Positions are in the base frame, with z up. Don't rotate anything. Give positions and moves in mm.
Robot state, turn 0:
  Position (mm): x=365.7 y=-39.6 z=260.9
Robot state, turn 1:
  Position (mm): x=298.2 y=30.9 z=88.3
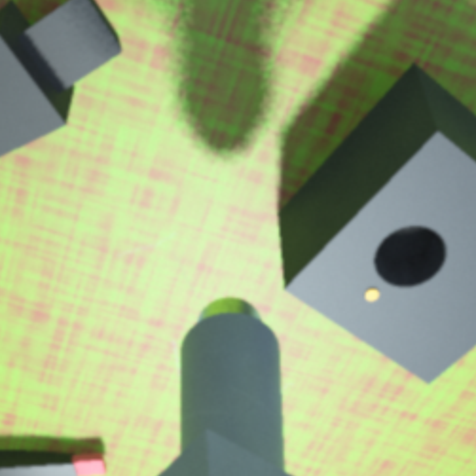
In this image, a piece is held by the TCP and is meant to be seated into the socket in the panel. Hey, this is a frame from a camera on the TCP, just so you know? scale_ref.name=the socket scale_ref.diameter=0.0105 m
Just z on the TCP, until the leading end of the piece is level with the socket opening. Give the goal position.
x=298.2 y=30.9 z=83.8

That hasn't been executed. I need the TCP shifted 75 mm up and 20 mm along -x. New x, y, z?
x=278.2 y=30.9 z=163.3

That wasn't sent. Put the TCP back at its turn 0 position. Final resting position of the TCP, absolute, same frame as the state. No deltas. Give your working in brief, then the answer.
Now at x=298.2 y=30.9 z=88.3
Move by x=67.5 y=-70.5 z=172.6
x: 298.2 + 67.5 = 365.7
y: 30.9 - 70.5 = -39.6
z: 88.3 + 172.6 = 260.9
Answer: x=365.7 y=-39.6 z=260.9
